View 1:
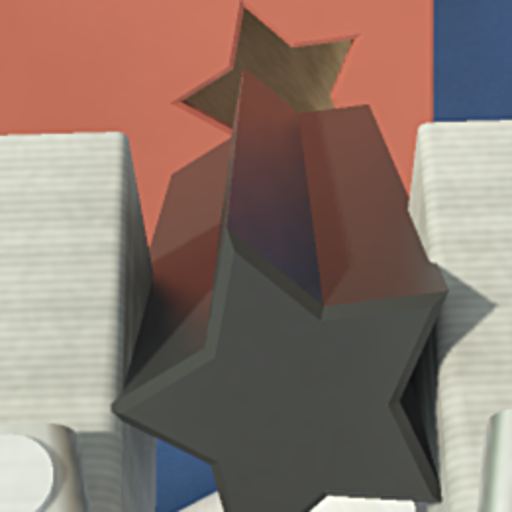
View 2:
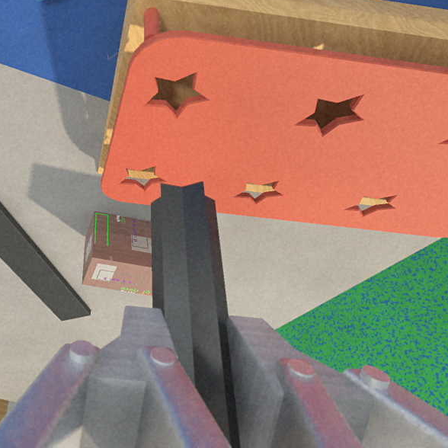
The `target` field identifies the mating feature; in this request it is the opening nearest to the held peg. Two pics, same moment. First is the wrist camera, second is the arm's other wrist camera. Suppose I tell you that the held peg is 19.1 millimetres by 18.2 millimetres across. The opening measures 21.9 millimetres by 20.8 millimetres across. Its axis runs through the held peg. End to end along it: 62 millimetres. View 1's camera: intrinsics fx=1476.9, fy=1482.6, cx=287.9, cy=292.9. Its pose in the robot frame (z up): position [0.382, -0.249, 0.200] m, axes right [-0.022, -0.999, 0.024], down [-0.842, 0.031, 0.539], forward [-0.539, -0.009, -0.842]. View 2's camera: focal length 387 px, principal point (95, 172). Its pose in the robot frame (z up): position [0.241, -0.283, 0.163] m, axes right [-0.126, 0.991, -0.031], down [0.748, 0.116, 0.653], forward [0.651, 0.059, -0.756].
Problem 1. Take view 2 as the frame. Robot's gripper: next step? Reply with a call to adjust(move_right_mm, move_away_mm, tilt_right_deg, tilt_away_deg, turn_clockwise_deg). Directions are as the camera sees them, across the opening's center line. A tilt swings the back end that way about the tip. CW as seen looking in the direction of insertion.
adjust(-0.1, 0.1, 0, 0, 0)
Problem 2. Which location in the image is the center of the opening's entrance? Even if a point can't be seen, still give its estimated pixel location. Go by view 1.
(277, 99)
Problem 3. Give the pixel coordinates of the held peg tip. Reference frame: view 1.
(281, 169)
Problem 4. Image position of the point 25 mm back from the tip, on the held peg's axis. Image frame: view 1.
(284, 235)
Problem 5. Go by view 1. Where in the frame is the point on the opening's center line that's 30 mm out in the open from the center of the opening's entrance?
(280, 146)
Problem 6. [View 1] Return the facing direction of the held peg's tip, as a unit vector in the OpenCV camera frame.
[-0.02, -0.28, 0.96]
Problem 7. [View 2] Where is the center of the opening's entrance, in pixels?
(175, 95)
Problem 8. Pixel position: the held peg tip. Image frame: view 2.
(182, 194)
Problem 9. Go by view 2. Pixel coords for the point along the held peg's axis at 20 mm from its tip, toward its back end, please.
(186, 259)
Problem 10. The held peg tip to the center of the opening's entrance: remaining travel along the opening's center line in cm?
4.08 cm
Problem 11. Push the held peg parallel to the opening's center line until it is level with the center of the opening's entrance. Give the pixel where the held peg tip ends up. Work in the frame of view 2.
(175, 95)
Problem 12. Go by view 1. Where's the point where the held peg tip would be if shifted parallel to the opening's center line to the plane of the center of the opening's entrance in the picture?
(276, 100)
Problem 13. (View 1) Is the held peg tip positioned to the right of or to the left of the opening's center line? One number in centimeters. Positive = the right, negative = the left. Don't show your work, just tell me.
-0.01
